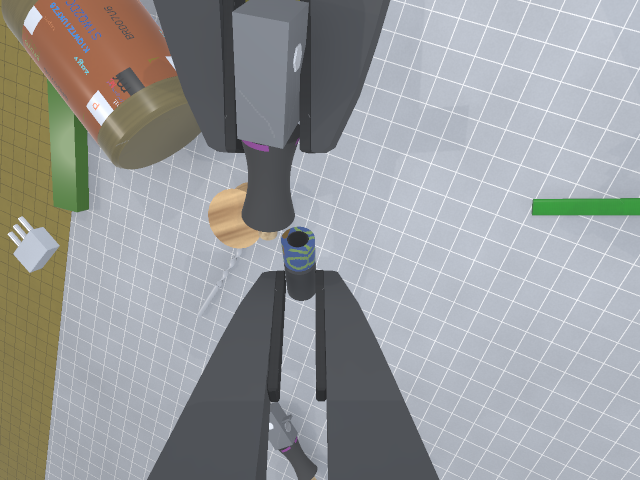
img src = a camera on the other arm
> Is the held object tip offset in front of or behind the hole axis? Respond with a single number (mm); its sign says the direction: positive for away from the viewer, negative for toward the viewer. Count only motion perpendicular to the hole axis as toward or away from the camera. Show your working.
Leading end at (267, 234), hole at (297, 239)
Gap along the axis ≈ 0.6 mm
Pushed straight in, it lands at (268, 235)
Its miss has a component of 6.7 px away from the viewer
Scale that way ≈ 2.85 px/mm
Offset = 6.7 / 2.85 = 2.4 mm
So: 2.4
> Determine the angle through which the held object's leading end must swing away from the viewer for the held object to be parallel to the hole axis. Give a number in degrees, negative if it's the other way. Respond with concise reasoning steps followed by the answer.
If it were straight, the held object would be seen about 43° from end-on
It's seen about 46° from end-on
Its rear end leans 46 - 43 = 3° away from the viewer, so its leading end points toward the viewer
So: 3
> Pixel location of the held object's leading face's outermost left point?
(258, 234)
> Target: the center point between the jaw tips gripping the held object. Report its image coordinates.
(272, 152)
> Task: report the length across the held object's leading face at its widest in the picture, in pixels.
19 px
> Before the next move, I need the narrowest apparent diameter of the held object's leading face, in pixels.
13 px
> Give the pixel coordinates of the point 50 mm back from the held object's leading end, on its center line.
(272, 32)
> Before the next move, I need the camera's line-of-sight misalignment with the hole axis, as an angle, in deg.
42°
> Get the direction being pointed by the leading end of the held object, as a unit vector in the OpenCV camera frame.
[-0.10, 0.72, 0.69]
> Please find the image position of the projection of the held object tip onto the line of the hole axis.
(297, 237)
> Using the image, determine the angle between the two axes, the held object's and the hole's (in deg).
8°
